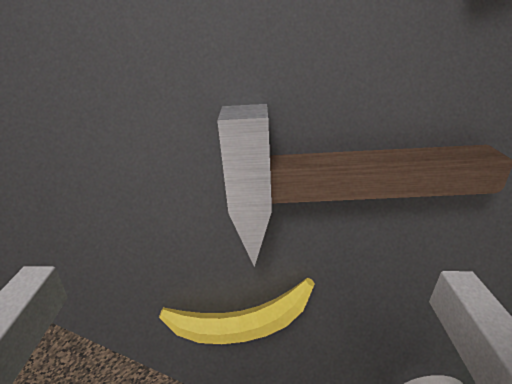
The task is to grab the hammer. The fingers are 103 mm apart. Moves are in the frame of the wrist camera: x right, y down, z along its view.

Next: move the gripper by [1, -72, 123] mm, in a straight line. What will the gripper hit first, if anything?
Nothing

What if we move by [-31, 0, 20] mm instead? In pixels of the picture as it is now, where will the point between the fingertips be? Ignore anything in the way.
[156, 268]

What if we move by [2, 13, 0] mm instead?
[256, 331]

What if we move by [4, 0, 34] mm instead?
[260, 259]

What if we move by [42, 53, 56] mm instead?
[345, 367]
